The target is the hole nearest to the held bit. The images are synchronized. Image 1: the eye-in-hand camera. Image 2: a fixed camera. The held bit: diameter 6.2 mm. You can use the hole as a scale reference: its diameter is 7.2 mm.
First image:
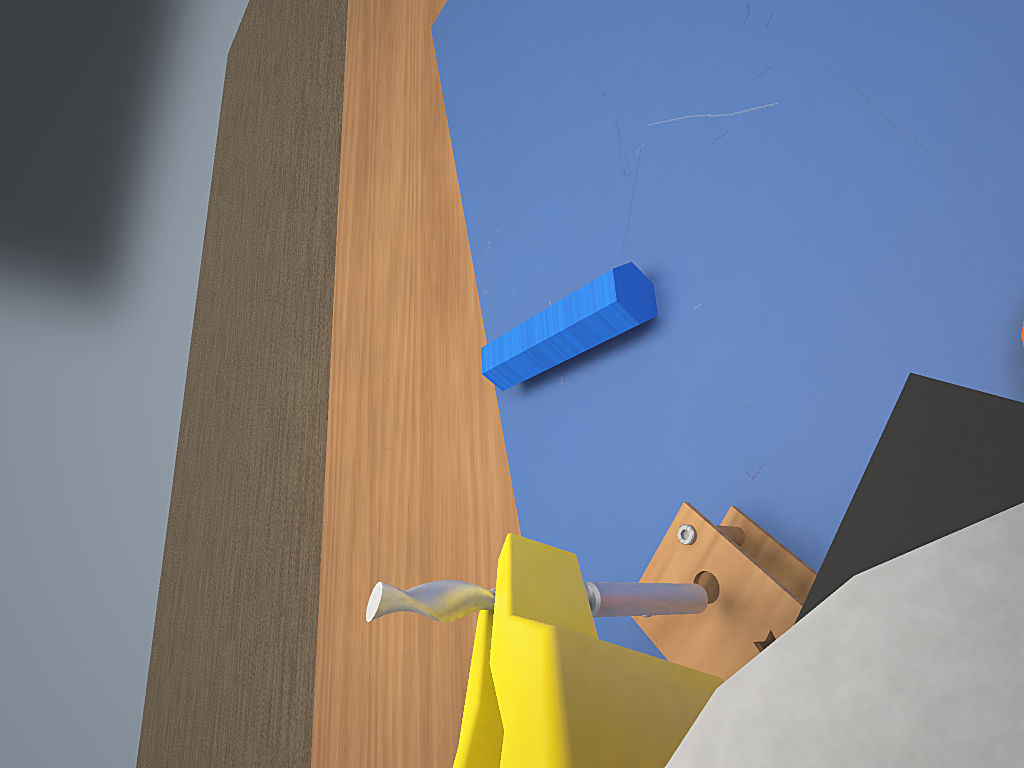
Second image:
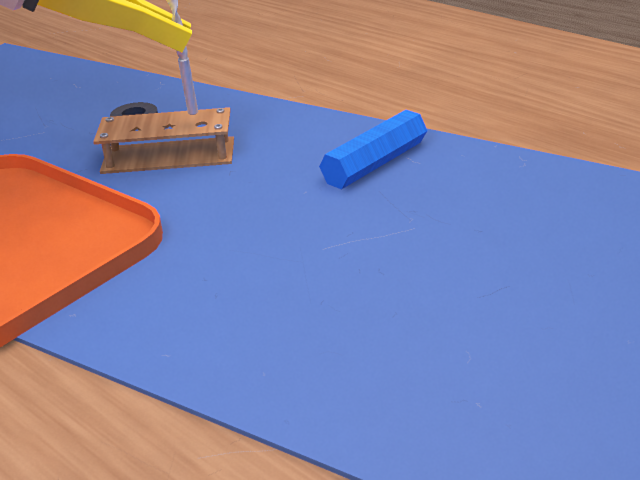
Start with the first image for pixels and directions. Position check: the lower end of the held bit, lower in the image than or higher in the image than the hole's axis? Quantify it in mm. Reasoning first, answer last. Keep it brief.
Leading end at (697, 598), hole at (706, 587)
Gap along the axis ≈ 7.8 mm
Pushed straight in, it lands at (718, 597)
Its miss has a component of 10.6 px toward the bottom of the picture
Scale that way ≈ 4.71 px/mm
Offset = 10.6 / 4.71 = 2.3 mm
=> lower, 2.3 mm
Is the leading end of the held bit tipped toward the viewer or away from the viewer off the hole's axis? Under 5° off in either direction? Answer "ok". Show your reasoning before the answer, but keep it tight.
If it were straight, the held bit would be seen about 37° from end-on
It's seen about 34° from end-on
Its rear end leans 37 - 34 = 3° toward the viewer, so its leading end points away from the viewer
=> ok
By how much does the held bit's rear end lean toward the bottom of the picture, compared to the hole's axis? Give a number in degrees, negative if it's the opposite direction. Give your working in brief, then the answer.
Leading end at (697, 598)
50 mm back along its center line: (523, 600)
If it were straight, that would be at (513, 610)
The difference has a component of 9.3 px toward the top of the picture
At about 6.32 px/mm, that's 9.3 / 6.32 = 1.5 mm
Its rear end leans asin(1.5 / 50) = 2° that way, so its leading end points toward the bottom of the picture
=> -2
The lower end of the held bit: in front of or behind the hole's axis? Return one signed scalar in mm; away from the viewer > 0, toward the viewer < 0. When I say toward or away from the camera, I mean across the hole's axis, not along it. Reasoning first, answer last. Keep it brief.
The first image: leading end at (697, 598), hole at (706, 587)
The second image: leading end at (193, 113), hole at (201, 124)
Let g be the gap along the axis, d the offset away from the first image's camera, and s the offset downward in the first image
s ≈ 2.3 mm
In the first image it looks 2.2 mm out along the axis: 0.59 g + 0.81 d - 0.01 s = 2.2
In the second image it looks 7.1 mm out along the axis: 0.91 g + 0.25 d + 0.34 s = 7.1
Solving: g = 7.7 mm, d = -2.9 mm
=> -2.9
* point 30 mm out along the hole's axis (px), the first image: (614, 591)
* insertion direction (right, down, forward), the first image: [0.79, 0.16, 0.59]
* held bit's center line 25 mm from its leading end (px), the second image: (186, 74)
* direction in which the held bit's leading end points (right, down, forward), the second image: [0.09, 0.81, 0.58]
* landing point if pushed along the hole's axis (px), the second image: (195, 125)
